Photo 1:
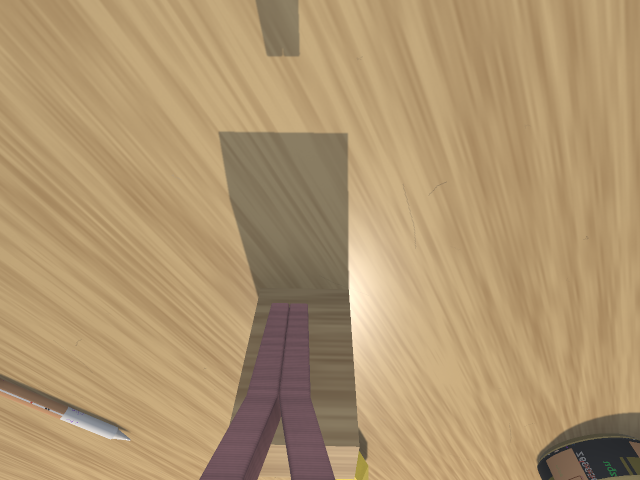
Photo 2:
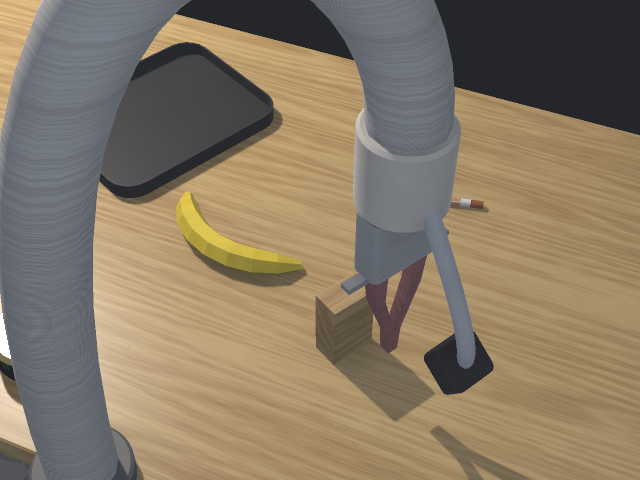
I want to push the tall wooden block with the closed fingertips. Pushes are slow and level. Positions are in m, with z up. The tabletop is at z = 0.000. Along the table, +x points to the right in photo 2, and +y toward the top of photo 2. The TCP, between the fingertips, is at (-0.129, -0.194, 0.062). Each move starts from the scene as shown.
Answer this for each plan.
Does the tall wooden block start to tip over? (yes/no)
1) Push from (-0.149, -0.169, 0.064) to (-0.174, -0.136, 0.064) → yes
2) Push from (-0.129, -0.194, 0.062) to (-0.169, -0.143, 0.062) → yes
